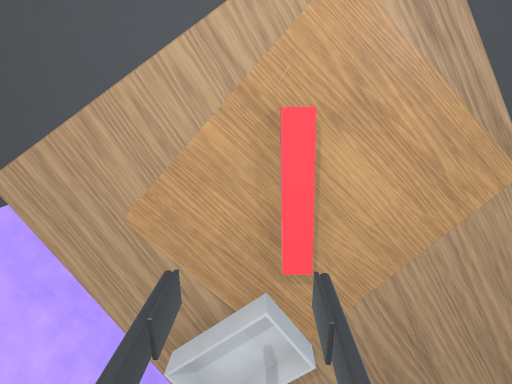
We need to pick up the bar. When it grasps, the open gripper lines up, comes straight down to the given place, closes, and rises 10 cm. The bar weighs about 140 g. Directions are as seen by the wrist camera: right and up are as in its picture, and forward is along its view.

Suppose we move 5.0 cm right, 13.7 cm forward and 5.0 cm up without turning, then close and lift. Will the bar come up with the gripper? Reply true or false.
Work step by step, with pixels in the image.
Open fingertips: (262, 195) and (333, 195)
Their height above the table: 2.0 cm
Way in: clear.
The fingers overlap it by 0.6 cm from their tips.
Width at the pads: 3.3 cm
Once gripped, the pads press on it head-on.
Weight: about 140 g
Center of mass: (296, 194), 0.1 cm horizontally from the middle of where it's gripped
The pads can hold that.
Answer: true

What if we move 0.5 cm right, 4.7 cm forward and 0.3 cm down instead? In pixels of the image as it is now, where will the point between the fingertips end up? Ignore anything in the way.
(255, 269)

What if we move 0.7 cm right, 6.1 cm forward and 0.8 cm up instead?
(257, 251)

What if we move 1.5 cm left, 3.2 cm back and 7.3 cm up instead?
(209, 150)

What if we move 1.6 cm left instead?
(218, 287)
